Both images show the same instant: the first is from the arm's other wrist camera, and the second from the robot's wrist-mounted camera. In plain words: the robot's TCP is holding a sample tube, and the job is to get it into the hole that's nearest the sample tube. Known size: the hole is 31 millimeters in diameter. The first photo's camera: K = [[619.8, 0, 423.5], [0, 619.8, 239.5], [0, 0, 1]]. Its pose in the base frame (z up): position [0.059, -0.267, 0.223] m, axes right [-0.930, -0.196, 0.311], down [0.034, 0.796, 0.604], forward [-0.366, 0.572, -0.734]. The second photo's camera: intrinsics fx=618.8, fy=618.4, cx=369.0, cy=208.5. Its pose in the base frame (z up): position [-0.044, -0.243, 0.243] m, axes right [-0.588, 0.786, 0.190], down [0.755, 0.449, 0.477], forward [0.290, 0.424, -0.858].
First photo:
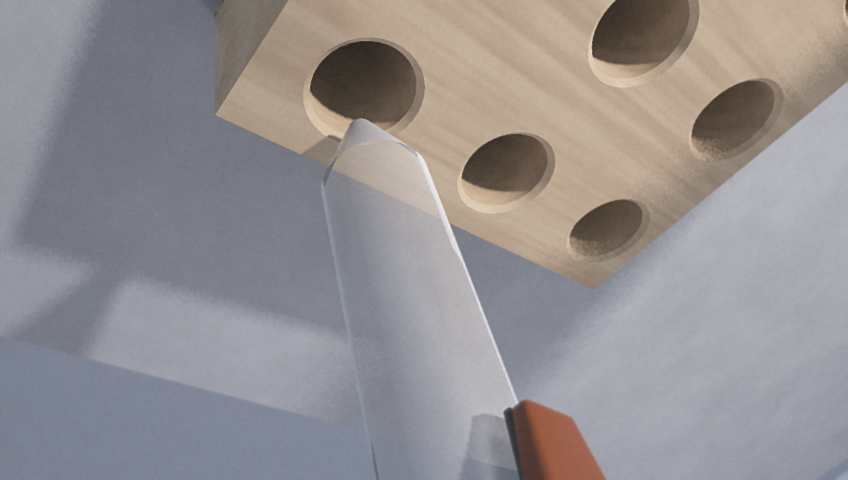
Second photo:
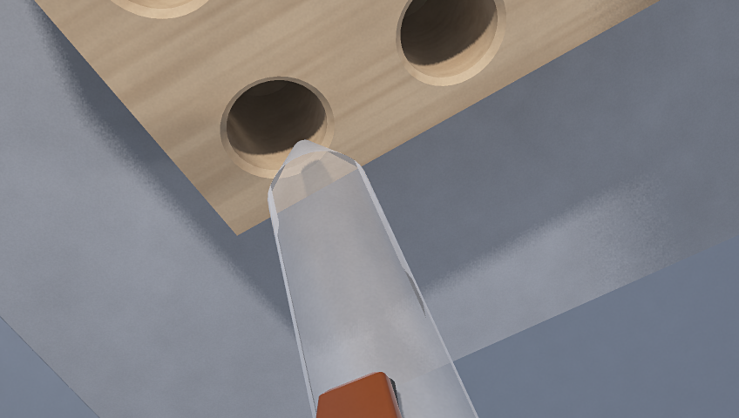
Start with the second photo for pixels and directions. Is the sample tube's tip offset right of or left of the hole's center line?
Right

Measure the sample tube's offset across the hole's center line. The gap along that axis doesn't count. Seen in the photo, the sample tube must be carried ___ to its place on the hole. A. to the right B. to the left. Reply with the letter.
B

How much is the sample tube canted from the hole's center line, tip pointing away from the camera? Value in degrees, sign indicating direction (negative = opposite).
0

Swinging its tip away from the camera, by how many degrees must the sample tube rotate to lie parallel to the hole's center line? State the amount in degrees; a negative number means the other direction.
0

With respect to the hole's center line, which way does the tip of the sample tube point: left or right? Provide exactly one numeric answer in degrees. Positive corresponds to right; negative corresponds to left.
0

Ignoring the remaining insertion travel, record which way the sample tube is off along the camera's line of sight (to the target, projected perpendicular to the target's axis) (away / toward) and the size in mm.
Away, 7.4 mm

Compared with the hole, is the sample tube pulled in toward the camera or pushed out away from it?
Pushed out
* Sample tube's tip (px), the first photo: [360, 129]
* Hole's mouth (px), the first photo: [365, 95]
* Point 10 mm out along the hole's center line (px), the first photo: [371, 114]
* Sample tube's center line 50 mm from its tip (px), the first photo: [394, 250]
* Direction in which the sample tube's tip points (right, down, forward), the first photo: [-0.23, -0.69, 0.68]
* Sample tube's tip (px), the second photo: [304, 150]
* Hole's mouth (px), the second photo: [278, 130]
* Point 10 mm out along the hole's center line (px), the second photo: [283, 145]
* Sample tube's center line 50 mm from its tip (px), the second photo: [337, 250]
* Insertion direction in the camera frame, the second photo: [-0.25, -0.57, 0.78]
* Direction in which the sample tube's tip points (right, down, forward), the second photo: [-0.25, -0.57, 0.78]
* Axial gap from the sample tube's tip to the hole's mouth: 3.4 mm
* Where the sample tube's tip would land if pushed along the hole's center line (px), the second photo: [302, 144]
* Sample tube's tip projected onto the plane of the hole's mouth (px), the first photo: [358, 122]
